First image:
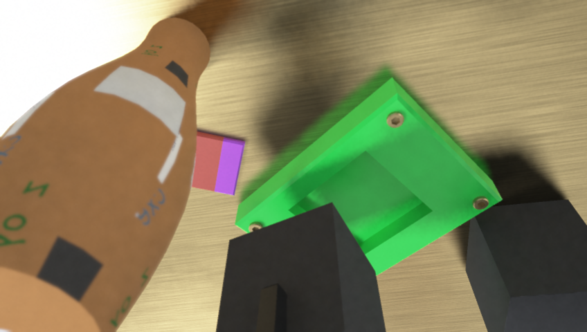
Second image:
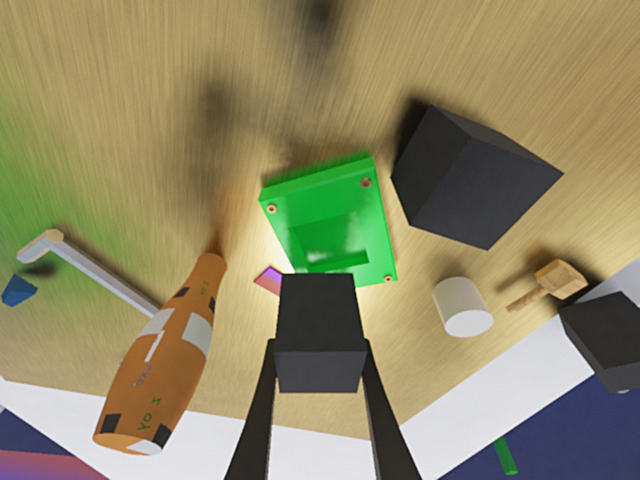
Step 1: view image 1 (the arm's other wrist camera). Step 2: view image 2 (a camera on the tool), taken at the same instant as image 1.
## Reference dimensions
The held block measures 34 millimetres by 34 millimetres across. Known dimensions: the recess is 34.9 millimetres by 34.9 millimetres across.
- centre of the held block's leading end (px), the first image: (304, 255)

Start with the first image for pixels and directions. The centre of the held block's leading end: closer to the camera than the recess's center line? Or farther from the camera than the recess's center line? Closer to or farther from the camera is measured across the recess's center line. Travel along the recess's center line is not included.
farther

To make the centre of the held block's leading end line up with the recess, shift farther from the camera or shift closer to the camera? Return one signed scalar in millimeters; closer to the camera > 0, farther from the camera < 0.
0.8
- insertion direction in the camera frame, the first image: [0.03, -0.58, 0.81]
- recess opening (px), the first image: (360, 210)
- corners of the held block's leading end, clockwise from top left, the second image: (281, 272), (353, 272), (347, 316), (285, 316)
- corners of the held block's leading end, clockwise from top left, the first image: (229, 239), (332, 201), (375, 270), (282, 299)
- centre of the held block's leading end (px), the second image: (316, 296)
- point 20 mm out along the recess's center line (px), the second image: (330, 273)
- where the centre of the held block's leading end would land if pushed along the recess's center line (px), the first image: (305, 215)
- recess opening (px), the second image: (330, 246)
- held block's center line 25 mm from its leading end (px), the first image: (306, 327)

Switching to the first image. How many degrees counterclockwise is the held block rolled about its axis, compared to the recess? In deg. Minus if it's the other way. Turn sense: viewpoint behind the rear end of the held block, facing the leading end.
-19

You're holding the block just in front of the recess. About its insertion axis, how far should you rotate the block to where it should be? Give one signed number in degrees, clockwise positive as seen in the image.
-19°

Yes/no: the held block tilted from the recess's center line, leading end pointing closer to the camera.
yes

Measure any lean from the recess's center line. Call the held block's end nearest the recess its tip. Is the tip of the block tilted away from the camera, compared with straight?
No
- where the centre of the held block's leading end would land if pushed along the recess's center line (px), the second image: (317, 270)

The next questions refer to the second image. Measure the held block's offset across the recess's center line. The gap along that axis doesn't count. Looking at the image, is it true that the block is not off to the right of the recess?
Yes
